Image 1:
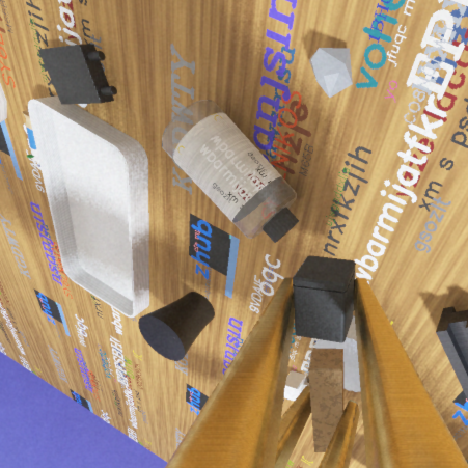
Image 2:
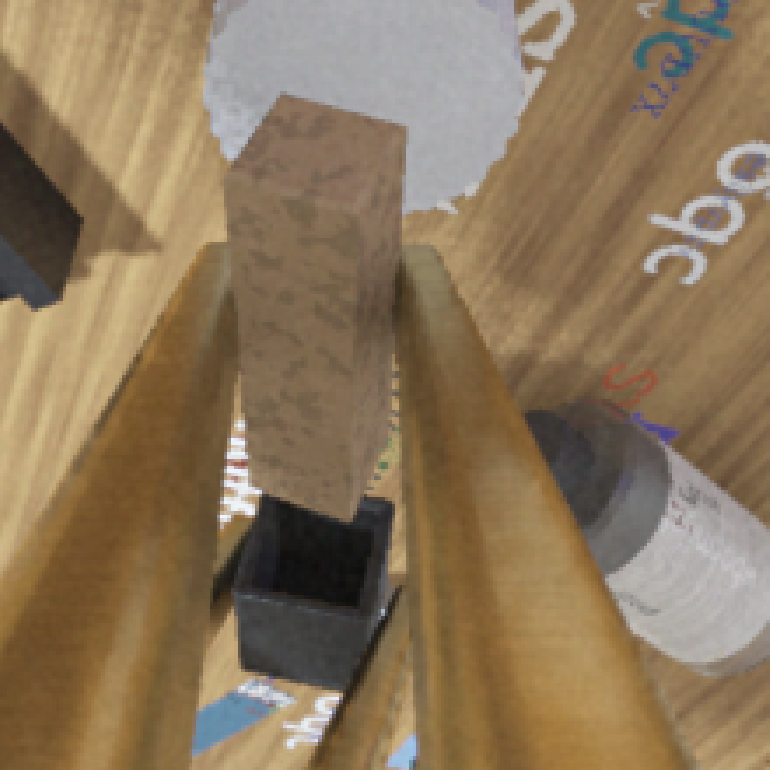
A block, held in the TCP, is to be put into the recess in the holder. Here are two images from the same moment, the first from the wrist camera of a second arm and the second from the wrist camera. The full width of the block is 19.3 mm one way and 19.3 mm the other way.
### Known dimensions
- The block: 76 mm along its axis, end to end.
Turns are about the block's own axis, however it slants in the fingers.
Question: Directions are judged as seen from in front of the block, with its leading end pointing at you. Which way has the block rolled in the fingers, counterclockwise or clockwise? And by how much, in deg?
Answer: Counterclockwise, 21.7°
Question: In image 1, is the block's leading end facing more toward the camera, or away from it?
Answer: Toward
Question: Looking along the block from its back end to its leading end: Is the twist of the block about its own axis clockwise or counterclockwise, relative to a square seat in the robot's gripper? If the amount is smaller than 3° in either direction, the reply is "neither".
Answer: Clockwise
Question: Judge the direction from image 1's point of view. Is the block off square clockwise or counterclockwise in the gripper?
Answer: Counterclockwise
